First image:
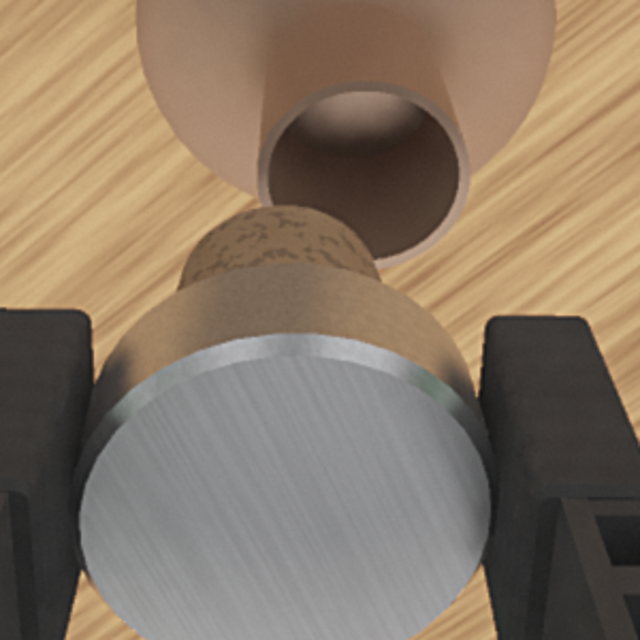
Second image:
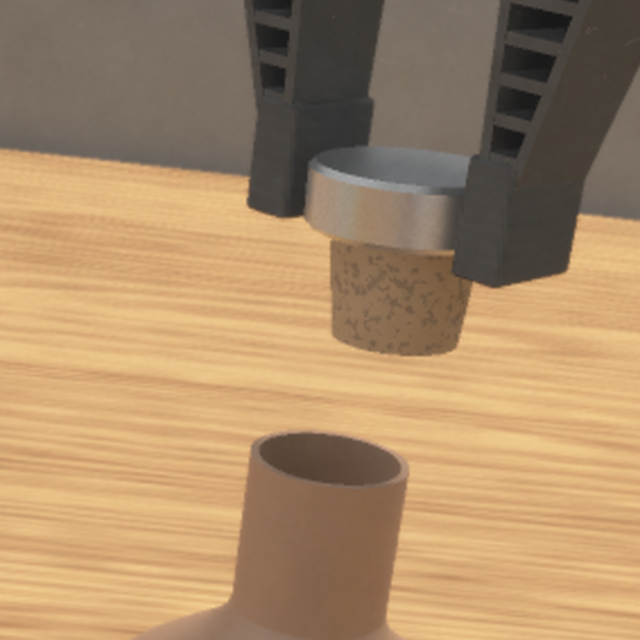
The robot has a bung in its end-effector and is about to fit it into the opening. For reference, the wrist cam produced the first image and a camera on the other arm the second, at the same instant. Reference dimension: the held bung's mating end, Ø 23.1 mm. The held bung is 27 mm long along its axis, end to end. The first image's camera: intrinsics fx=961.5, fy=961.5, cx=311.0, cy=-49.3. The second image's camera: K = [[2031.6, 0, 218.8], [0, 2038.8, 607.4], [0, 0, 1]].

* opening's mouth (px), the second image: (330, 458)
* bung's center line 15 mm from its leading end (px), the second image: (405, 244)
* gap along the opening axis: 23.9 mm
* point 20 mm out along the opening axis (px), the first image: (375, 278)
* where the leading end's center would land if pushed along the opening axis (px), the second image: (372, 478)
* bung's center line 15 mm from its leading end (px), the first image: (283, 404)

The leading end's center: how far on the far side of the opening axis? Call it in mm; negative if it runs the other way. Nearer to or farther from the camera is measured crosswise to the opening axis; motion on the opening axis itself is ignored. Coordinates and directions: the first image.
-1.7

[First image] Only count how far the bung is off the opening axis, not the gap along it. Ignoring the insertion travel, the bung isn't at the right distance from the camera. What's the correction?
Move it farther from the camera.
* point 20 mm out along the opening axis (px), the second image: (346, 342)

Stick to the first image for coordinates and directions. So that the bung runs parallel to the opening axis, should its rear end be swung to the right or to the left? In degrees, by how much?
left, 3°

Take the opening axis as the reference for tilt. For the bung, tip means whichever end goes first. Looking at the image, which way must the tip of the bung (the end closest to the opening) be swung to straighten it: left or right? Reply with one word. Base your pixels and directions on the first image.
right
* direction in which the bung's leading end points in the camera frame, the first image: [-0.05, -0.30, 0.95]
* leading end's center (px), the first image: (279, 292)
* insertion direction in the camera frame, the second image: [-0.11, 0.90, 0.41]

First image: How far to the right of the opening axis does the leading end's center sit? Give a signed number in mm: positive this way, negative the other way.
-9.9

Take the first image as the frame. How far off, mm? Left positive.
9.9 mm
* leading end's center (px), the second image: (394, 338)
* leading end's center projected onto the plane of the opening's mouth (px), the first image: (283, 170)
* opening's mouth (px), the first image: (363, 178)

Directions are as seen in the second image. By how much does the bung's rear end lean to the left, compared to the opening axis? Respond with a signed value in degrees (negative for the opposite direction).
2
